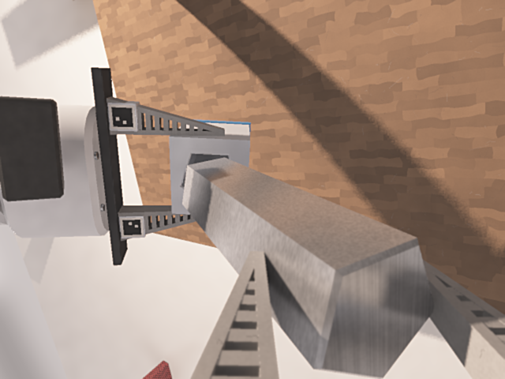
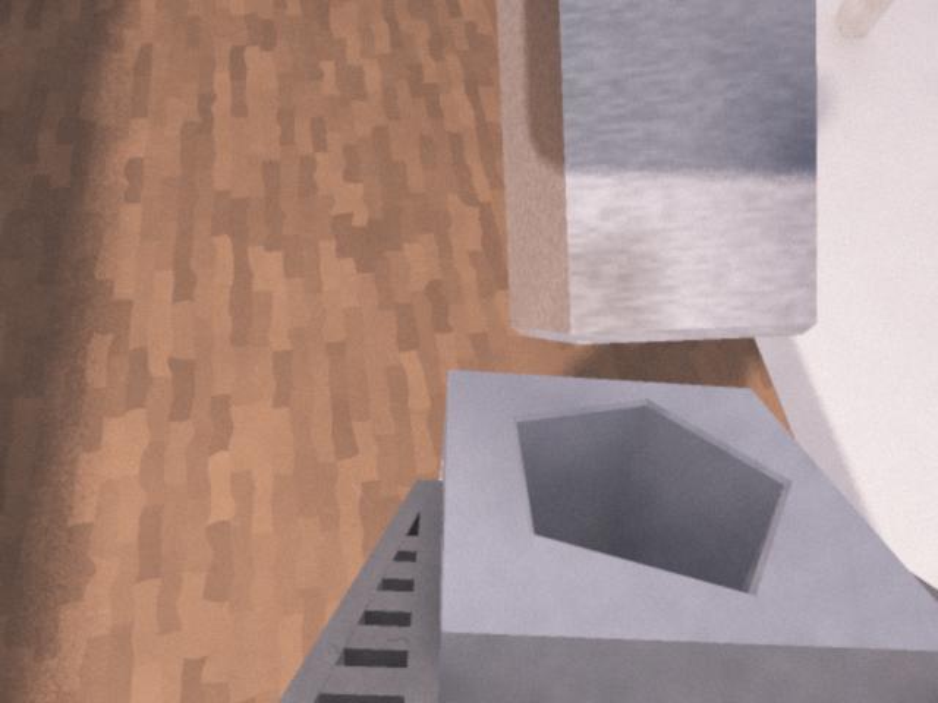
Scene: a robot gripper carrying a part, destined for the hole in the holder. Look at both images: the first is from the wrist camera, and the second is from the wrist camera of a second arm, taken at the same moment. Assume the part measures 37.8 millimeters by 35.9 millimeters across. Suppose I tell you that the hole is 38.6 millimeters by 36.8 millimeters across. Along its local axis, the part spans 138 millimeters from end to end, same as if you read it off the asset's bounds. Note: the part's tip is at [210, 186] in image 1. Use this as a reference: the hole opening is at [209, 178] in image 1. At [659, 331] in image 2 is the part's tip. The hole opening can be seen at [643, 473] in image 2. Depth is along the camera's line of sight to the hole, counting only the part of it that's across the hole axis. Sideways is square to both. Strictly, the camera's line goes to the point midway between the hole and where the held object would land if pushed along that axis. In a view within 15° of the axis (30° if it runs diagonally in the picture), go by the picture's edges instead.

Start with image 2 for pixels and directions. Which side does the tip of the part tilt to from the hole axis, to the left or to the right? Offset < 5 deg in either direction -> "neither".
right
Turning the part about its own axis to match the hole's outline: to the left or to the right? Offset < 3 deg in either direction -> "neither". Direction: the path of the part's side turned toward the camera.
left
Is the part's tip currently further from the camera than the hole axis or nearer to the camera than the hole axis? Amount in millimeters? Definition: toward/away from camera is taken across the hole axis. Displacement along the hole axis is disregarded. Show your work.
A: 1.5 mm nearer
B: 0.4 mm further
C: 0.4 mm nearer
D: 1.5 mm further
Image 2: tip at [659, 331], hole at [643, 473]
Image 1: tip at [210, 186], hole at [209, 178]
Let g be the gap along the axis, d the offset away from image 2's camera, and s the offset to the right in image 2
s ≈ -2.5 mm
In image 2 it looks 17.4 mm out along the axis: 0.82 g + 0.57 d + 0.01 s = 17.4
In image 1 it looks 1.8 mm across the axis (right is positive): 0.99 d - 0.12 s = 1.8
Solving: g = 20.2 mm, d = 1.5 mm
Answer: D
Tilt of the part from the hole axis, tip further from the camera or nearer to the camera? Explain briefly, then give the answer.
If it were straight, the part would be seen about 68° from end-on
It's seen about 86° from end-on
Its tail end leans 86 - 68 = 18° further from the camera, so its tip points nearer to the camera
Answer: nearer
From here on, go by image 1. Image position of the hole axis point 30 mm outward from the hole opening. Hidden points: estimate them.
[204, 194]
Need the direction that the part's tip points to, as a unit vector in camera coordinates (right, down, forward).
[-0.41, -0.23, 0.88]
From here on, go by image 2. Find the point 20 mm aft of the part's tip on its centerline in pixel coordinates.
[655, 169]
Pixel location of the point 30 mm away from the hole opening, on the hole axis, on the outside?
[699, 264]
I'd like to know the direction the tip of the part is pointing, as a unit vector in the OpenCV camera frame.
[0.05, 1.00, 0.08]
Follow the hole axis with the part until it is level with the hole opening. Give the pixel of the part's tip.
[626, 461]
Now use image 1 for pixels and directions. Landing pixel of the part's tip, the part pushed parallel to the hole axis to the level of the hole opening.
[213, 176]
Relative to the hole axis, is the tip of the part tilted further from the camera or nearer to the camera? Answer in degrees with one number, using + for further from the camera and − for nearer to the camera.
+13
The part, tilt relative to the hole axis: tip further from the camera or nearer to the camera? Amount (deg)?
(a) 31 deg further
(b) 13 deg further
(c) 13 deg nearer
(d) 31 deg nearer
b
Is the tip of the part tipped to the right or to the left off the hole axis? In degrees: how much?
19 deg left
